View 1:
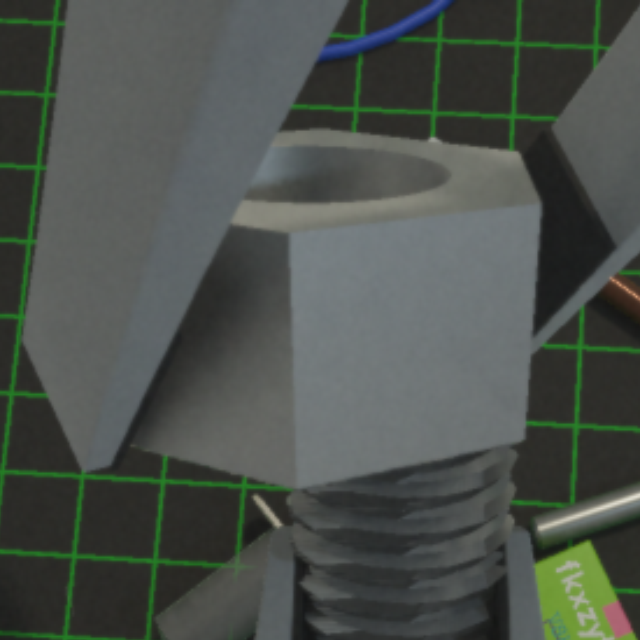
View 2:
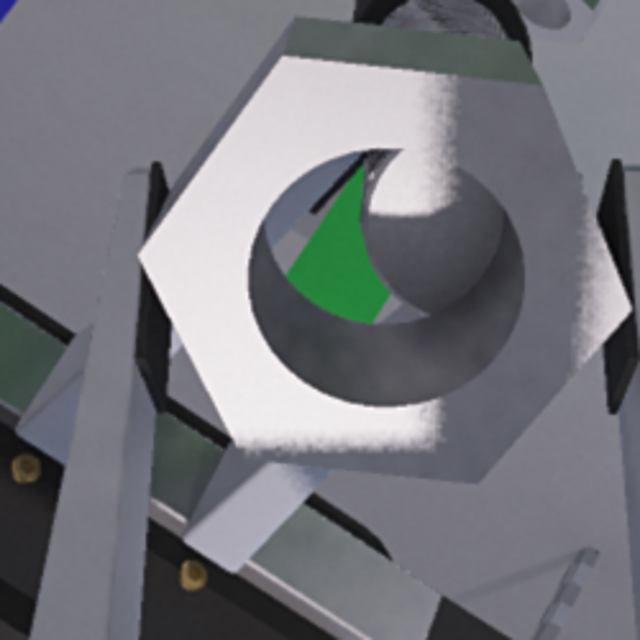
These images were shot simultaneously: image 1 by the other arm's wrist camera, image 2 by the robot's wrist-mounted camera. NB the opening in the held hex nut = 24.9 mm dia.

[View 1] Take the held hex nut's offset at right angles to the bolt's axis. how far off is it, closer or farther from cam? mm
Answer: closer, 4.1 mm

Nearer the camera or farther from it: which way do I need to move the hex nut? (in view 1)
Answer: Farther from it.

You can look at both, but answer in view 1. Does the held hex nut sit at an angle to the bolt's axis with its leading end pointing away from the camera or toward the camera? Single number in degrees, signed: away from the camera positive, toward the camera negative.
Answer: 0

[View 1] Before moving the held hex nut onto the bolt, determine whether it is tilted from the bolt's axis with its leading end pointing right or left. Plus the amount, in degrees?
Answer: Left, 1°

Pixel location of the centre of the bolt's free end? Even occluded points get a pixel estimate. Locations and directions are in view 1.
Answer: [400, 384]

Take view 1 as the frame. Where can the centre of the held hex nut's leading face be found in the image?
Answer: [313, 395]

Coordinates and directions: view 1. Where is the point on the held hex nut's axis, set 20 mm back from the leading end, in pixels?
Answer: [308, 176]

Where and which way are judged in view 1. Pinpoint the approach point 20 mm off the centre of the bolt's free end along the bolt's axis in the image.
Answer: [400, 172]

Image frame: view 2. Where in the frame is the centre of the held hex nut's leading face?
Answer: [383, 213]

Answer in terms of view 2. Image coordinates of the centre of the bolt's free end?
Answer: [472, 225]

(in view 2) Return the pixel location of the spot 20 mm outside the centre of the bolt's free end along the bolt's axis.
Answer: [486, 292]

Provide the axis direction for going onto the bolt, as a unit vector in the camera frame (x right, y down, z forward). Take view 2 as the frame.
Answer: [0.04, -0.34, 0.94]

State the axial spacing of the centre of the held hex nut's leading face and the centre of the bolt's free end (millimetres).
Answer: 0.5 mm

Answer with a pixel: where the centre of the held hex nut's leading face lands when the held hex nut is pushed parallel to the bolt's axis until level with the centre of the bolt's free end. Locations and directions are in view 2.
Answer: [383, 211]

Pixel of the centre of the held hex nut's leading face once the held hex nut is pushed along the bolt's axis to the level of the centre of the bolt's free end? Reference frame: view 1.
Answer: [313, 400]

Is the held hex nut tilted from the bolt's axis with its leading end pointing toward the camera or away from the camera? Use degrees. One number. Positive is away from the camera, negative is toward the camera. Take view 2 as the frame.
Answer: -1

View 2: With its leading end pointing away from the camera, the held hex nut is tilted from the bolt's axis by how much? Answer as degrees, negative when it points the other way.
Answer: -1
